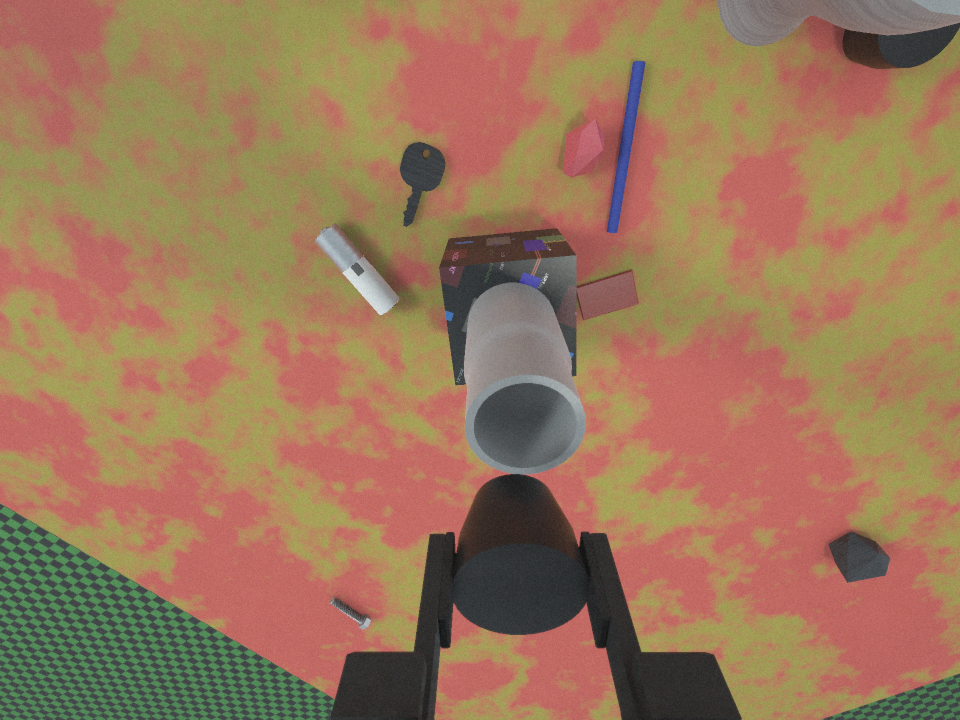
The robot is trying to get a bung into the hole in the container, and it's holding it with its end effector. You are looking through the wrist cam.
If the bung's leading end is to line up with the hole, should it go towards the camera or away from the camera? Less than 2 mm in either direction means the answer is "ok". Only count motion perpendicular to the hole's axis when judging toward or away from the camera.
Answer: towards
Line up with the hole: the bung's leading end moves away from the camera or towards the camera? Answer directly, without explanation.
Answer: towards
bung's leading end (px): (513, 505)
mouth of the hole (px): (525, 427)
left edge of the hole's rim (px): (474, 432)
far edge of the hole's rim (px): (528, 467)
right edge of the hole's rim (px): (576, 422)
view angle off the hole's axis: 36°
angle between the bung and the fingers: 0°
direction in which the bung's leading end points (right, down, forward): [0.01, -0.45, 0.89]
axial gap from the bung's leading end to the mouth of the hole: 14.9 mm
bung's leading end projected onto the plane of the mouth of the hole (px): (511, 469)
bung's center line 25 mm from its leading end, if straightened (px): (519, 587)
